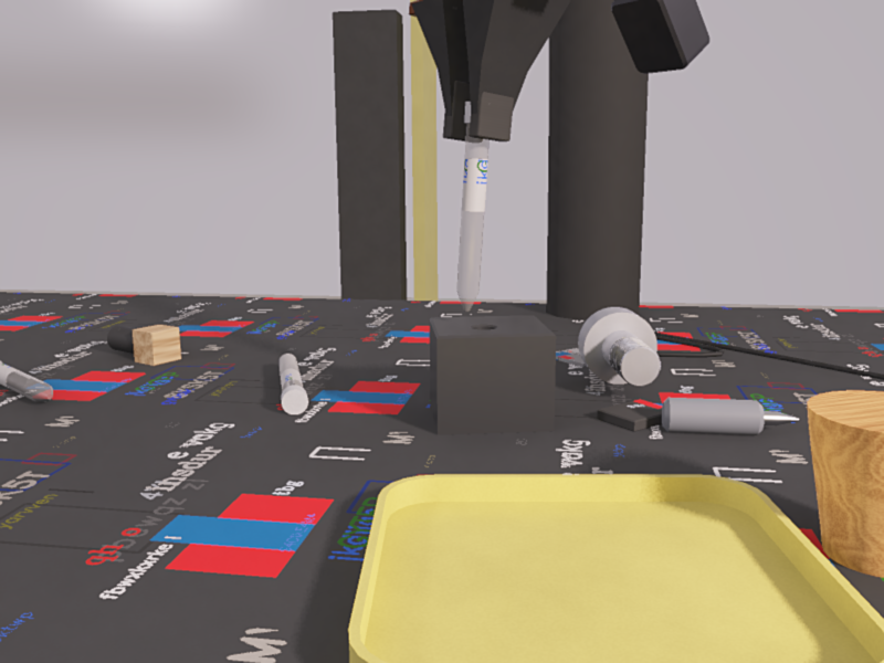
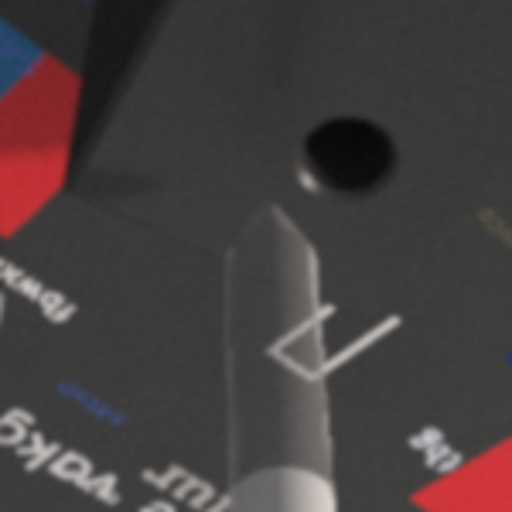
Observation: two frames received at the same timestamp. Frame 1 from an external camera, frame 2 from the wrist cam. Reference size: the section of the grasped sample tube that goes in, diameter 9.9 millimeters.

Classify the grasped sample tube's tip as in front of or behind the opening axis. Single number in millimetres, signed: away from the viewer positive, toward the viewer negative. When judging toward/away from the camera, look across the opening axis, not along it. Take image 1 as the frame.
+6

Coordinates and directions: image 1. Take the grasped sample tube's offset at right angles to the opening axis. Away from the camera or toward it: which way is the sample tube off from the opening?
away

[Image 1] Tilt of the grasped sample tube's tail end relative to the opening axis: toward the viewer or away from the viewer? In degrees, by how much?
1 degree toward
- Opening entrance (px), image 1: (483, 327)
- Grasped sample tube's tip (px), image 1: (466, 310)
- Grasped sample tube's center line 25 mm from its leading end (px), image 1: (470, 254)
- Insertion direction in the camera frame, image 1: [0.01, 0.98, 0.20]
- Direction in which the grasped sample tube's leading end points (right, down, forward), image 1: [-0.06, 0.97, 0.22]
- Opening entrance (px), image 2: (346, 160)
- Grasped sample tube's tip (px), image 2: (268, 212)
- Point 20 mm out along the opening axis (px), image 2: (349, 277)
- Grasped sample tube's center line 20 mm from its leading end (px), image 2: (273, 329)
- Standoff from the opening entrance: 6 mm
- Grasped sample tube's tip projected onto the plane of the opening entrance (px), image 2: (269, 177)
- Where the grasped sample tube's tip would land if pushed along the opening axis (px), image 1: (466, 324)
